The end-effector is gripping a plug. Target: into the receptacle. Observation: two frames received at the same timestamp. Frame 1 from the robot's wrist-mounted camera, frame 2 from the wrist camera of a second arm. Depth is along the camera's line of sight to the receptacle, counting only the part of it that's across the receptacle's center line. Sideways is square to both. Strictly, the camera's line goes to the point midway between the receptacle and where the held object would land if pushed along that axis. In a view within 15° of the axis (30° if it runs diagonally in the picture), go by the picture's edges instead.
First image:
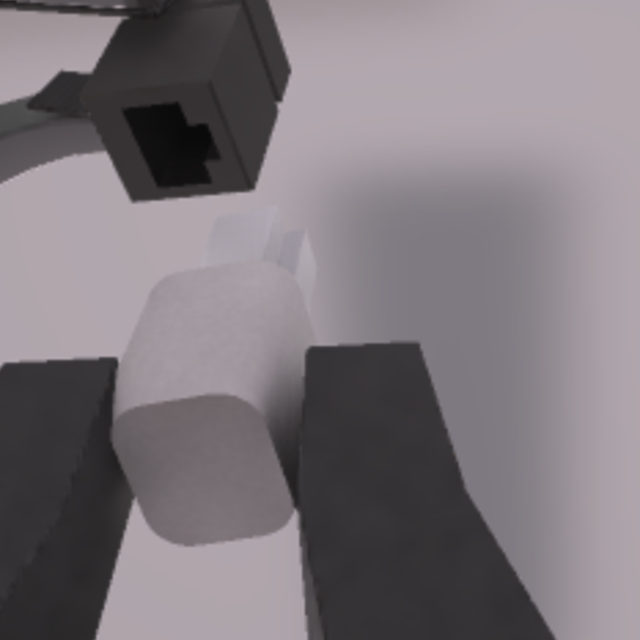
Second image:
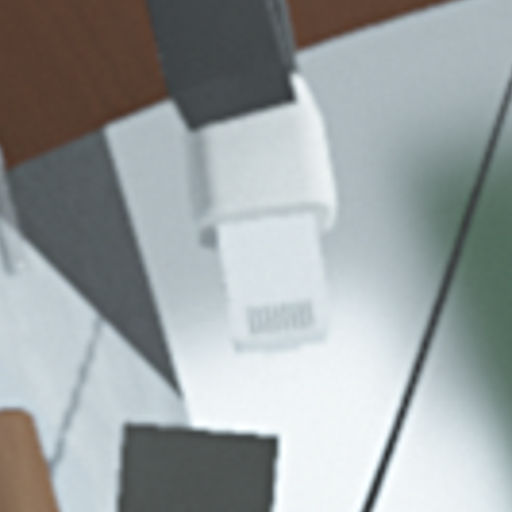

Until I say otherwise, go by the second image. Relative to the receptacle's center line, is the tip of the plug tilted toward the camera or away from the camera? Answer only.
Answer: Toward
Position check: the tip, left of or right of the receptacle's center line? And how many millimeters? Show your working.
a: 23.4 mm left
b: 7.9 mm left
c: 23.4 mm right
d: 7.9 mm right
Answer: Tip at (282, 342), receptacle at (206, 429)
Gap along the axis ≈ 11.5 mm
Pushed straight in, it lands at (275, 438)
Its miss has a component of 68.7 px right
Scale that way ≈ 8.75 px/mm
Offset = 68.7 / 8.75 = 7.9 mm
So: d
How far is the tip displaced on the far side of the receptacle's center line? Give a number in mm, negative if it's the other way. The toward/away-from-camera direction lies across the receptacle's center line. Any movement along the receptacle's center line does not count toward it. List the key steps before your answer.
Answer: The second image: tip at (282, 342), receptacle at (206, 429)
The first image: tip at (262, 256), receptacle at (168, 146)
Let g be the gap along the axis, d the offset away from the second image's camera, and s the offset to the right in the second image
s ≈ 7.9 mm
In the second image it looks 11.2 mm out along the axis: 1.0 g - 0.03 d = 11.2
In the first image it looks 13.7 mm across the axis (right is positive): 0.78 d + 0.63 s = 13.7
Solving: g = 11.5 mm, d = 11.2 mm
So: 11.2
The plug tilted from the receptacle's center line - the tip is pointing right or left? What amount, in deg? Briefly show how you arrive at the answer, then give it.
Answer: Tip at (282, 342)
30 mm back along its center line: (248, 119)
If it were straight, that would be at (300, 107)
The difference has a component of 51.0 px left
At about 7.97 px/mm, that's 51.0 / 7.97 = 6.4 mm
Its back end leans asin(6.4 / 30) = 12° that way, so its tip points right
So: 12 deg right
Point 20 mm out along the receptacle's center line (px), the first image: (114, 273)
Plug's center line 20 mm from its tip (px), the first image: (230, 372)
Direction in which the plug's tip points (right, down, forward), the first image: [0.03, -0.43, 0.90]
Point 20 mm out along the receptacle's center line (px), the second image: (221, 248)
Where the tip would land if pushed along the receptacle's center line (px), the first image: (282, 186)
